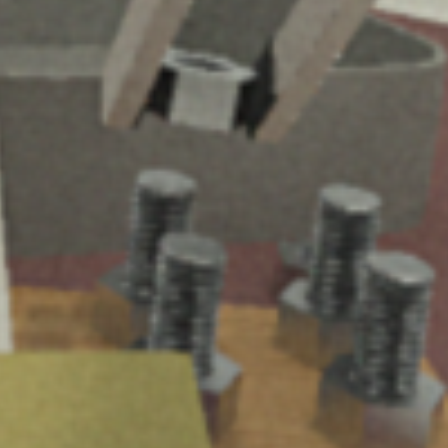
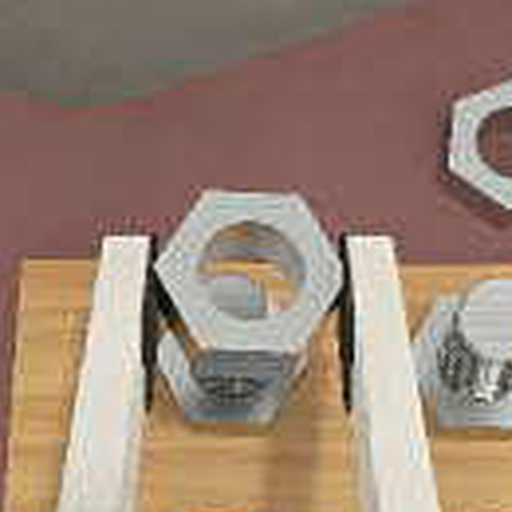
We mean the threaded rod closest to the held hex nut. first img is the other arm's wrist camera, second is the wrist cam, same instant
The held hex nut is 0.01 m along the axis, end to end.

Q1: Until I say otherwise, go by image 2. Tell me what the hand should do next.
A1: Swing the held hex nut's upper end 6 deg to the left and 3 deg toward the viewer, pivoting on its bottom. Move the held hex nut 2.4 mm to the left and 3.0 mm away from the viewer. Then push it straight on.
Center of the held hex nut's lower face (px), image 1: [190, 115]
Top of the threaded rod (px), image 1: [166, 180]
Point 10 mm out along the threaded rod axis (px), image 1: [171, 130]
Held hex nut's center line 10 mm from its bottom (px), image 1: [200, 64]
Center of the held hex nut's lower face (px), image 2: [244, 302]
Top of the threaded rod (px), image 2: [226, 313]
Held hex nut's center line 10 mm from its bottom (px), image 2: [251, 270]
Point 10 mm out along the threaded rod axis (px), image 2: [224, 290]
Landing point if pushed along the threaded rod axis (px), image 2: [246, 333]
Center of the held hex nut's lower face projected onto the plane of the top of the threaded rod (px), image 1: [181, 186]
